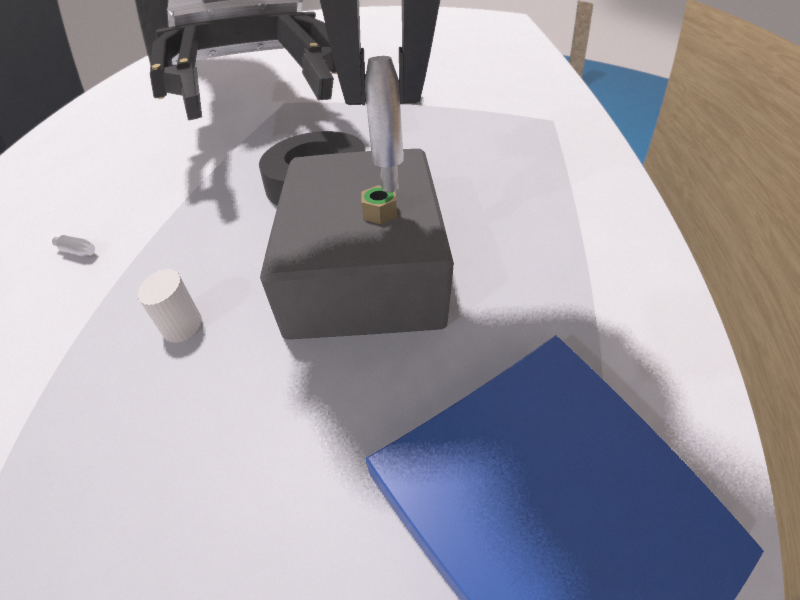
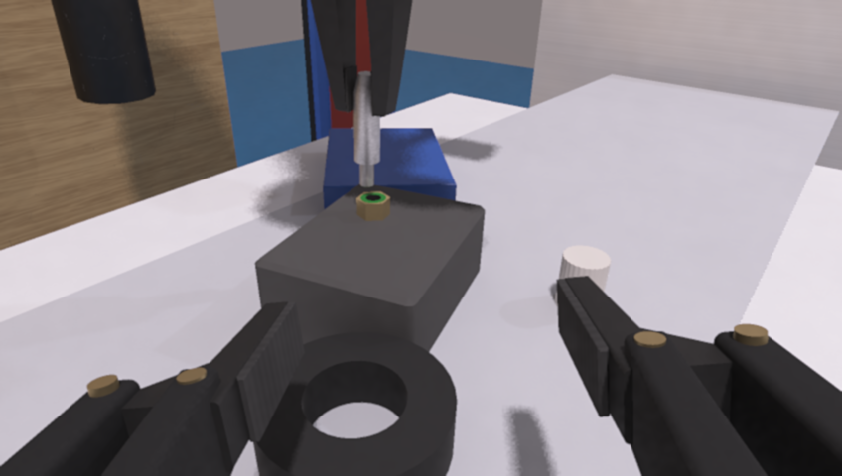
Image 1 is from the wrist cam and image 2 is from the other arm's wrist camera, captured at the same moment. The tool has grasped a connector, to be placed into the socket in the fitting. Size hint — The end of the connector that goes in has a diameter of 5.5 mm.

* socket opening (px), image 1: (378, 195)
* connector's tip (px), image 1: (390, 189)
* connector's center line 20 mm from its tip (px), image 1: (385, 133)
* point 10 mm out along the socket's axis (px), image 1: (377, 169)
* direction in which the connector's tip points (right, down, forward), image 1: [0.05, 0.68, 0.73]
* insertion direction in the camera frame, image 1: [0.02, 0.67, 0.74]
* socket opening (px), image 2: (373, 198)
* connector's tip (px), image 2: (367, 185)
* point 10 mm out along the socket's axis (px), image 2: (373, 174)
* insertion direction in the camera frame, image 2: [-0.03, 0.88, 0.48]
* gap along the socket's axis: 0.004 m
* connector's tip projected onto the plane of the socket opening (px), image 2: (367, 194)
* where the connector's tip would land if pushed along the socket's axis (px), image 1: (390, 198)

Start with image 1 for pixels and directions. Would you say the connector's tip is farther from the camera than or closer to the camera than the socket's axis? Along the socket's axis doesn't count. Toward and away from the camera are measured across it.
closer

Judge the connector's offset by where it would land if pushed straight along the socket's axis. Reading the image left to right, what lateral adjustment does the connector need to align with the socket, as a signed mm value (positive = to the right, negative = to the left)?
-4 mm

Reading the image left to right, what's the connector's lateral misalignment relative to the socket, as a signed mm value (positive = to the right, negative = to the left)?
+4 mm

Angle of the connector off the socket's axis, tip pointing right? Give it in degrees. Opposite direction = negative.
2

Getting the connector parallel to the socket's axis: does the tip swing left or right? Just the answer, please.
left

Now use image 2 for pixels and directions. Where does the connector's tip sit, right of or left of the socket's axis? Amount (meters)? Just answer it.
0.002 m left

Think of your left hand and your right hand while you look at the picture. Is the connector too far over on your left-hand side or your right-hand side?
It's too far over on the left-hand side.
